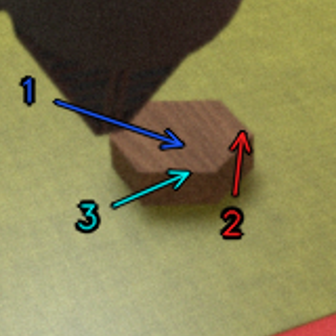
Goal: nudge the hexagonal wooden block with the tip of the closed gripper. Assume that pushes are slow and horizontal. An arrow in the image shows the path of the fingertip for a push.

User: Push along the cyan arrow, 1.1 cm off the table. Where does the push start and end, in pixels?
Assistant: From (113, 205) to (187, 173)

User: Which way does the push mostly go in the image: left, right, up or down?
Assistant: right

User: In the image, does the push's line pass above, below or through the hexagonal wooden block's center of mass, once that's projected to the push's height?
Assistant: Below it

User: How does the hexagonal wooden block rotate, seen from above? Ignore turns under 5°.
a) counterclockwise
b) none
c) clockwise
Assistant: a
